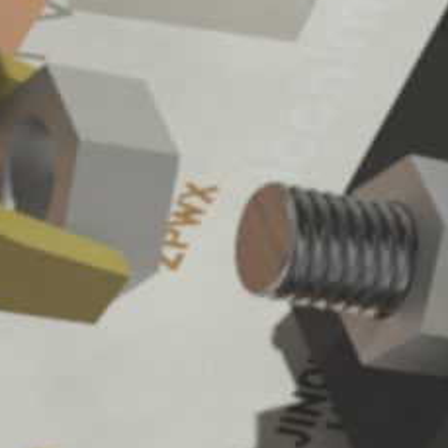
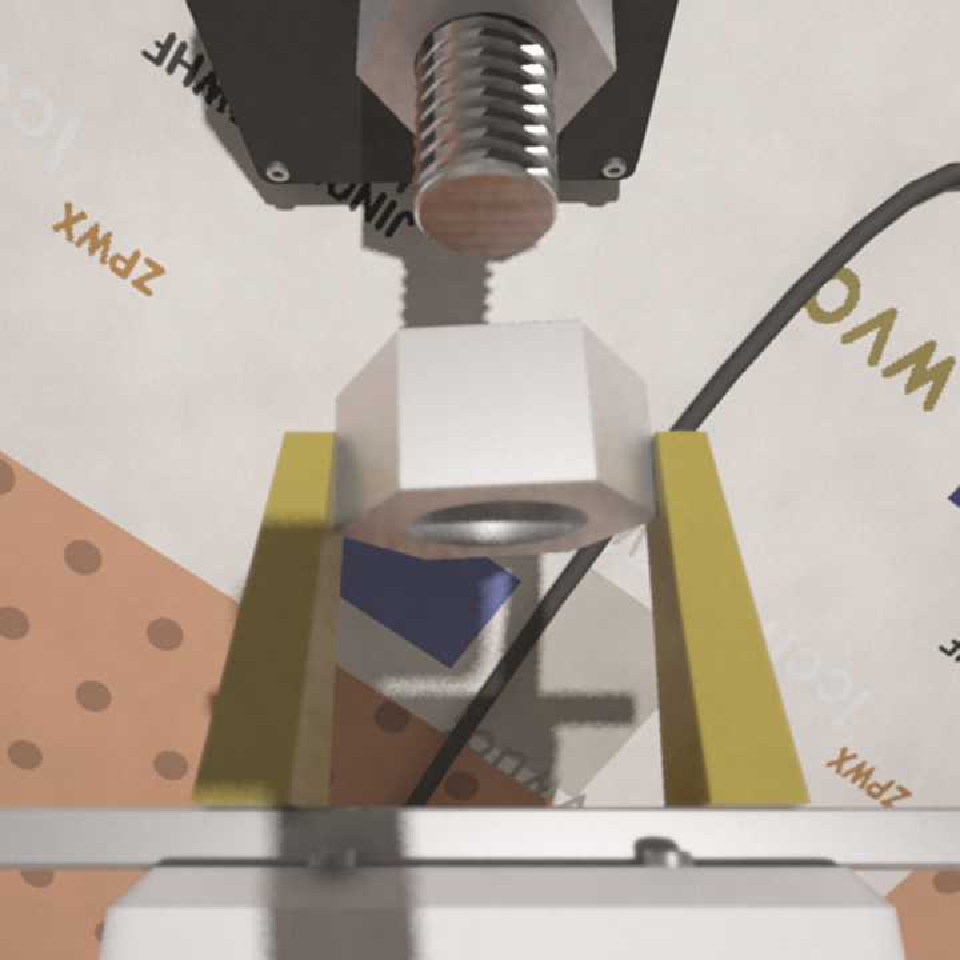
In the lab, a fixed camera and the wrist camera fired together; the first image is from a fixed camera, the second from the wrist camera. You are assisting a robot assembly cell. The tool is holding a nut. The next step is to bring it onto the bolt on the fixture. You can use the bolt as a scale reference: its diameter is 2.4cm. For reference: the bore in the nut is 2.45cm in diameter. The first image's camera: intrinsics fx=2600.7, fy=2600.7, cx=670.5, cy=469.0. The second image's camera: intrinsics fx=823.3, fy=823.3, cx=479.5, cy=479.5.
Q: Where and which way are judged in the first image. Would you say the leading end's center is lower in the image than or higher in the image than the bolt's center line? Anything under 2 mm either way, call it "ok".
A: higher

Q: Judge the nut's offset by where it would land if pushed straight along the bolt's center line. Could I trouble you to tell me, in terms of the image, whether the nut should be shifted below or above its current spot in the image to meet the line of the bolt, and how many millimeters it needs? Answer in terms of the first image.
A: Below, 3.7 mm

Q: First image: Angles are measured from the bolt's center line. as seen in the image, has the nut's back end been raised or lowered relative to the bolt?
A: it's been lowered.

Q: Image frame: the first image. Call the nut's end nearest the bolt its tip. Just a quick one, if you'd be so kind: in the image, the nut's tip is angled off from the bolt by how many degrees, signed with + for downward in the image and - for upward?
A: -2°

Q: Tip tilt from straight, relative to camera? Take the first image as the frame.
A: 2° away from the camera.

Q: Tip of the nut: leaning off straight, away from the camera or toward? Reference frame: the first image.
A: Away

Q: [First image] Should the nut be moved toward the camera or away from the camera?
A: away from the camera

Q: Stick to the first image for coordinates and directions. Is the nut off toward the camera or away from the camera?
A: toward the camera
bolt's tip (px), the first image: [261, 238]
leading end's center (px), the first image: [124, 195]
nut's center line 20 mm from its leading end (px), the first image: [26, 181]
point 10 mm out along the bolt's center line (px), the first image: [216, 231]
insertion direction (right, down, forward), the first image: [0.79, 0.10, 0.61]
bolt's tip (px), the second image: [486, 217]
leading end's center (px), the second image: [490, 387]
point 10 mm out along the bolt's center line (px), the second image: [486, 272]
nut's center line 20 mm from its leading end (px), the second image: [497, 523]
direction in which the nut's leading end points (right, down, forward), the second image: [-0.05, -0.95, 0.30]
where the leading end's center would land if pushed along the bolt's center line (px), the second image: [489, 198]
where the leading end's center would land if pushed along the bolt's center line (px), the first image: [272, 221]
